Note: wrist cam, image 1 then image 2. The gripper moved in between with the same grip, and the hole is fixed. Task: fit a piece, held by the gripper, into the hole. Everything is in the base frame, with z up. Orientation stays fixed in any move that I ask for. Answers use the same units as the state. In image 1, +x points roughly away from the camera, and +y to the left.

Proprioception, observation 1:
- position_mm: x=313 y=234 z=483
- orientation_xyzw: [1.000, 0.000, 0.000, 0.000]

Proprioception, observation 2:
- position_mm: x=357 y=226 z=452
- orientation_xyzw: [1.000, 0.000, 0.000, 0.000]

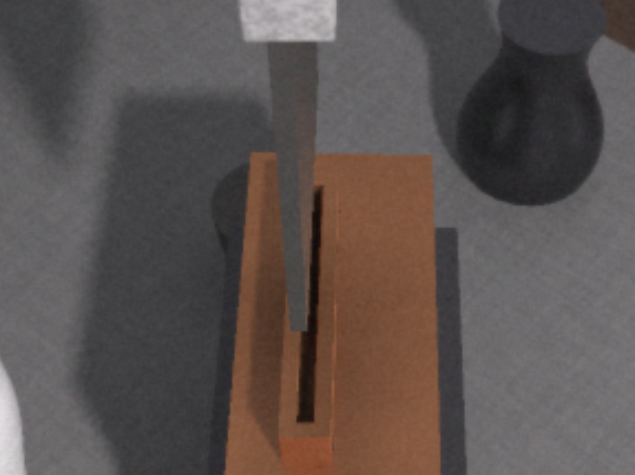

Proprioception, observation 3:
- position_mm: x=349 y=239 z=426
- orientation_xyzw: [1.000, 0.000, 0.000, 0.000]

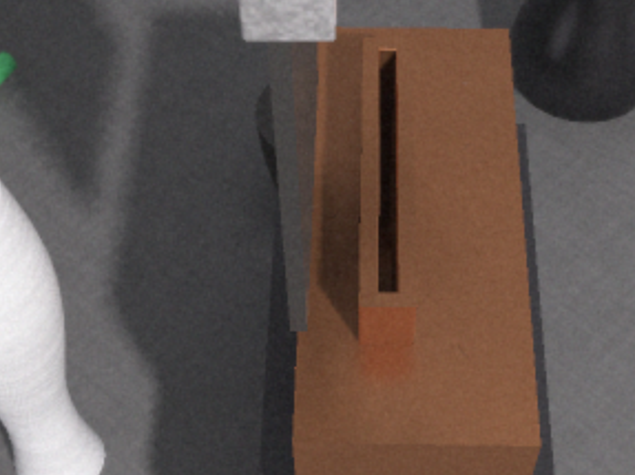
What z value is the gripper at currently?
426 mm
